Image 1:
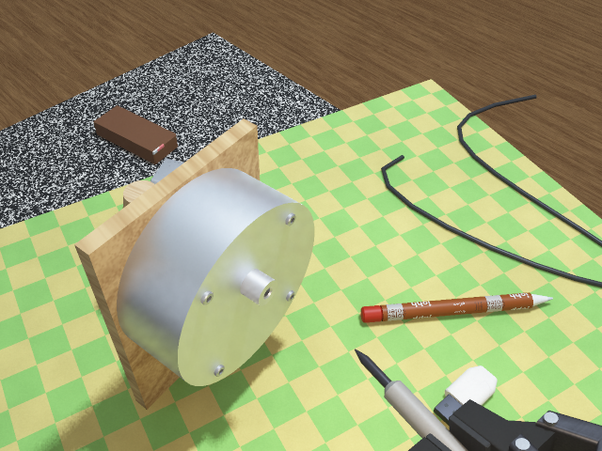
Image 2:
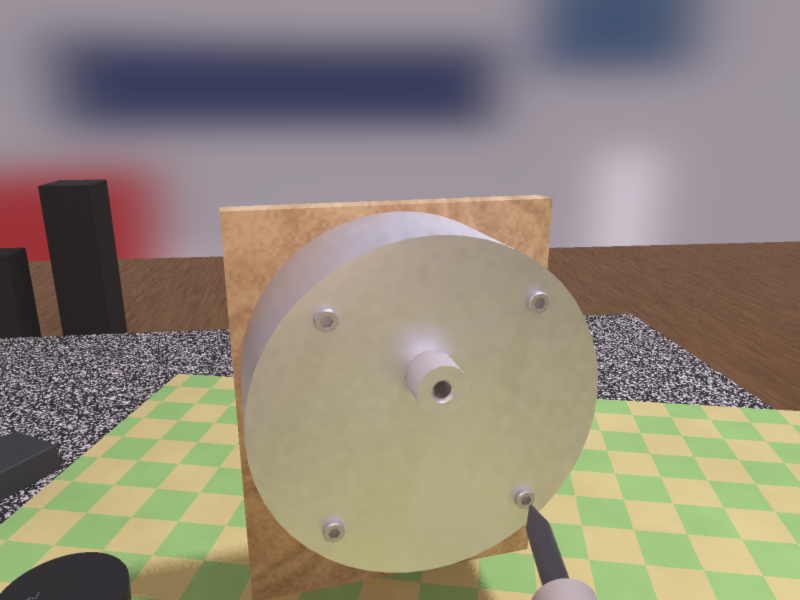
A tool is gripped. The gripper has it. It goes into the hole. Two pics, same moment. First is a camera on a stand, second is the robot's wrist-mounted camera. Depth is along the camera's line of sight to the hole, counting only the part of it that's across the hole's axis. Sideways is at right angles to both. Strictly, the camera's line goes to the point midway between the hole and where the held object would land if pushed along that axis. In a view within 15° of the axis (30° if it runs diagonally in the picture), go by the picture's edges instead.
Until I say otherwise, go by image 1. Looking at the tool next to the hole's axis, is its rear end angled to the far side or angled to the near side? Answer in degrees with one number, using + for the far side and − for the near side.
-7
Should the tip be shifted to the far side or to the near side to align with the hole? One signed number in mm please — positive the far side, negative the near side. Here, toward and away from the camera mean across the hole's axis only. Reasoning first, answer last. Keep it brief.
Image 1: tip at (354, 349), hole at (268, 293)
Image 2: tip at (530, 505), hole at (443, 391)
Let g be the gap along the axis, d the offset away from image 1's camera, and s the offset downward in image 1
s ≈ 0.1 mm
In image 1 it looks 41.3 mm out along the axis: 0.92 g + 0.39 d = 41.3
In image 2 it looks 23.8 mm out along the axis: 0.52 g + 0.85 d - 0.09 s = 23.8
Solving: g = 44.6 mm, d = 0.7 mm
Final answer: -0.7
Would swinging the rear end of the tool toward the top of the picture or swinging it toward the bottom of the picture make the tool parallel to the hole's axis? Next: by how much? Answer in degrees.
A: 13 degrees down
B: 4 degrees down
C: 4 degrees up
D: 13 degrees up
D
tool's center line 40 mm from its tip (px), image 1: (426, 425)
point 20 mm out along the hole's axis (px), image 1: (305, 317)
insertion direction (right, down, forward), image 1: [-0.80, -0.45, 0.40]
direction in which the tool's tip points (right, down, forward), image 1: [-0.61, -0.59, 0.53]
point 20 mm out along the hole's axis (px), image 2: (475, 432)
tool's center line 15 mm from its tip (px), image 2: (551, 569)
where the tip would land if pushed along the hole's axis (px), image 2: (443, 393)
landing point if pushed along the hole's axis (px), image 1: (268, 293)
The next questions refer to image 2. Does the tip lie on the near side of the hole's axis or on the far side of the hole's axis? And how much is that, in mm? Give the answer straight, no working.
far side, 0.5 mm
